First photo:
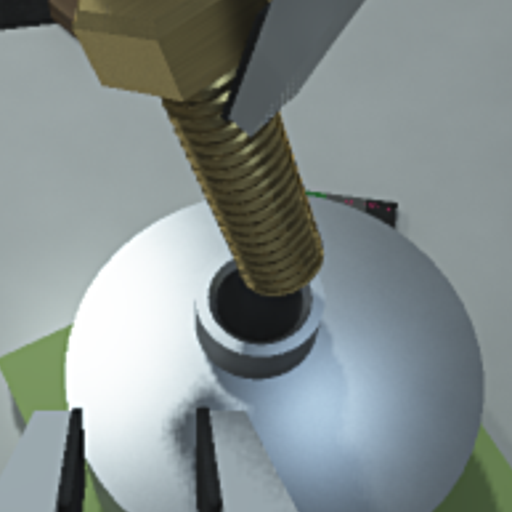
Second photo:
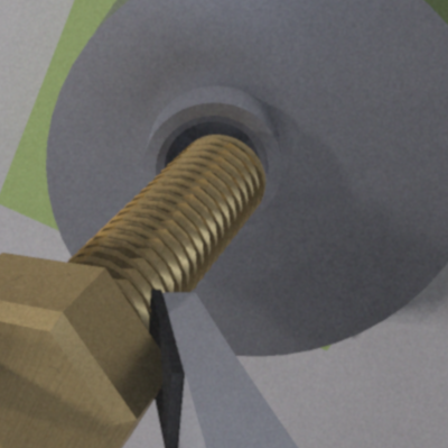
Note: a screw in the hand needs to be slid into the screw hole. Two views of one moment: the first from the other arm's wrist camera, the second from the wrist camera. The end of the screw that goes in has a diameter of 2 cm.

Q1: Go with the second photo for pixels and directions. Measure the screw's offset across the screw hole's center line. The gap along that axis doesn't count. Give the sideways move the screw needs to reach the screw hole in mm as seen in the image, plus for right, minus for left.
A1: -2 mm
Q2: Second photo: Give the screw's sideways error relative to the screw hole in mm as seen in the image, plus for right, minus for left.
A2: +2 mm
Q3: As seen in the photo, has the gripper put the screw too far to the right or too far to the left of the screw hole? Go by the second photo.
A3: It has put it too far to the right.
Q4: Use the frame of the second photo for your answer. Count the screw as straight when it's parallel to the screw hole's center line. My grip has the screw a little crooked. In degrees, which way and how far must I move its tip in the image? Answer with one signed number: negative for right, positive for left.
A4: 20.4°
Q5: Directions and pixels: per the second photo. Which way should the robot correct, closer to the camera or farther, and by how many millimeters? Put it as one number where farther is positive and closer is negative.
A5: +4 mm
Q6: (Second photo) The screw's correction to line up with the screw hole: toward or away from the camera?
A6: Away
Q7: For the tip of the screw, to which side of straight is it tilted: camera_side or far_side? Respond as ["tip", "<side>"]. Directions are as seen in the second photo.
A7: ["tip", "camera_side"]
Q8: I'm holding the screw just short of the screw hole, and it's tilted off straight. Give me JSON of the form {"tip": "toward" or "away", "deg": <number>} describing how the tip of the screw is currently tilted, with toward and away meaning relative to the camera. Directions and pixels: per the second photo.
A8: {"tip": "toward", "deg": 5.1}
